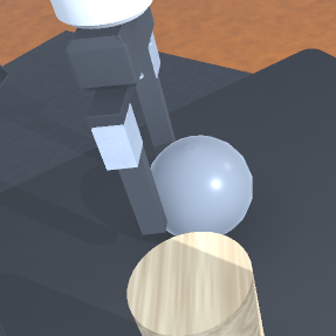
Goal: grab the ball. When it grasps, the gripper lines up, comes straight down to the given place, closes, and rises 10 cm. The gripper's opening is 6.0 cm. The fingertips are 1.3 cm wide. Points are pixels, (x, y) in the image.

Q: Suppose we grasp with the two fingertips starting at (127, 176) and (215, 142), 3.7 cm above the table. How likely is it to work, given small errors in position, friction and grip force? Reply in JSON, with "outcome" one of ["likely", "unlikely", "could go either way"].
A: {"outcome": "unlikely"}
